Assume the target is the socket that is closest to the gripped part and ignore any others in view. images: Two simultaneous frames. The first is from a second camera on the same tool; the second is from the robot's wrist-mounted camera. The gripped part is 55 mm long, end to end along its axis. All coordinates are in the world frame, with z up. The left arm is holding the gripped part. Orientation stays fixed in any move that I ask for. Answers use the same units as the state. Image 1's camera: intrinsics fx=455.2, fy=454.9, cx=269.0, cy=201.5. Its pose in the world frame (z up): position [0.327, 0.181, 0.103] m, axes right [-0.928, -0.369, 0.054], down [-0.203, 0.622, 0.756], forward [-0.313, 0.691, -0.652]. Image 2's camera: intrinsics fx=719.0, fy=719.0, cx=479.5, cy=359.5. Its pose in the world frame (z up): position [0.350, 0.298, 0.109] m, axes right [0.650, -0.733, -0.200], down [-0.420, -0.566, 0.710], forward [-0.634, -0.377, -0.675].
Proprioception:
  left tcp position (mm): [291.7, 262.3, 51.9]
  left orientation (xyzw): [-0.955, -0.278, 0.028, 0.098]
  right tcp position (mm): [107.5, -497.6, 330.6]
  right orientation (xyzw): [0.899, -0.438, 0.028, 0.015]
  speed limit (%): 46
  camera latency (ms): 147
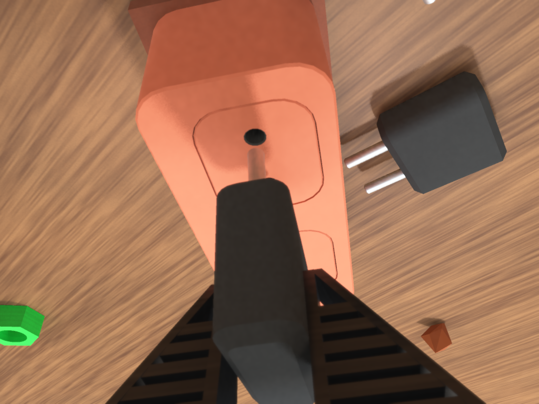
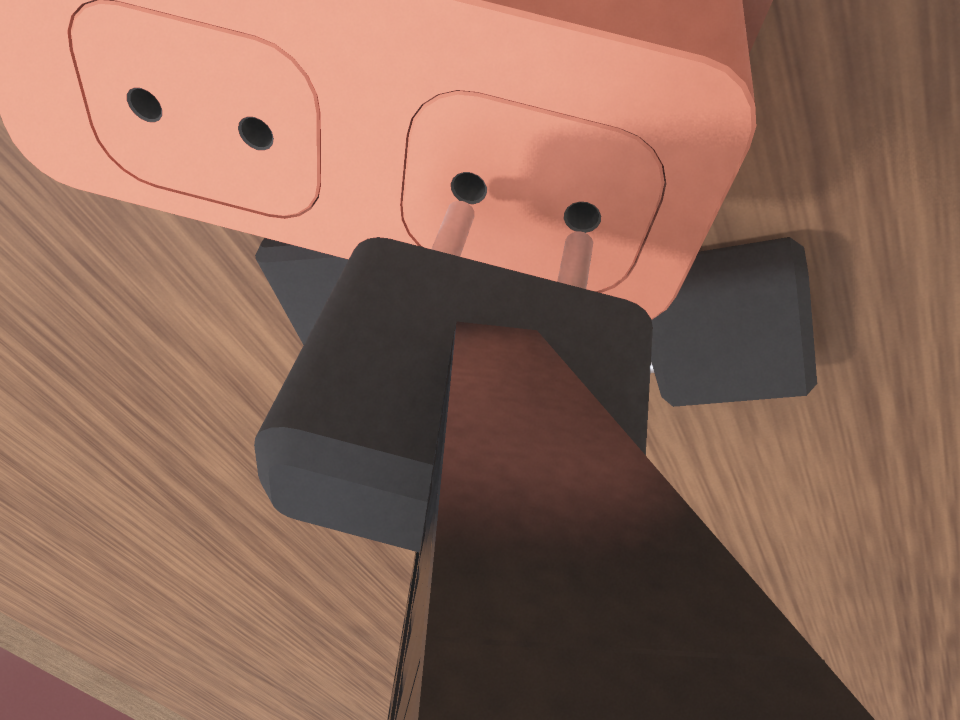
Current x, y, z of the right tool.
[107.5, -497.6, 330.6]
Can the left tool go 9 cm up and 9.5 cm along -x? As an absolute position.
[196.7, 262.3, 141.9]
